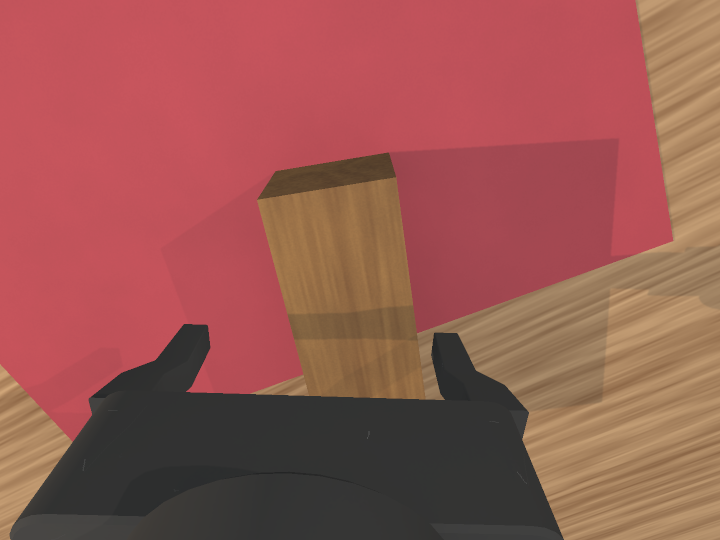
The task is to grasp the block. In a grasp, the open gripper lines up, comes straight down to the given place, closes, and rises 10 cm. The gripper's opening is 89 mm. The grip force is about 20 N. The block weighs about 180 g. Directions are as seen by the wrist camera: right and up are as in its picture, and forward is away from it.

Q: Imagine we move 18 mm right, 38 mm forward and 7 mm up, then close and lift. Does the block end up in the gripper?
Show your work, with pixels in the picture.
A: Open fingertips: (272, 310) and (457, 316)
Their height above the table: 11 mm
Way in: clear.
The fingers overlap it by 32 mm from their tips.
Width at the pads: 53 mm
Once gripped, the pads press on it about 10° from head-on.
Weight: about 180 g
Center of mass: (357, 321), 2 mm horizontally from the middle of where it's gripped
The pads can hold that.
Answer: Yes.

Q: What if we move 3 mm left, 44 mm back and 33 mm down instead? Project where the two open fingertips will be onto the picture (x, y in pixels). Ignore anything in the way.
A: (154, 466) and (445, 474)
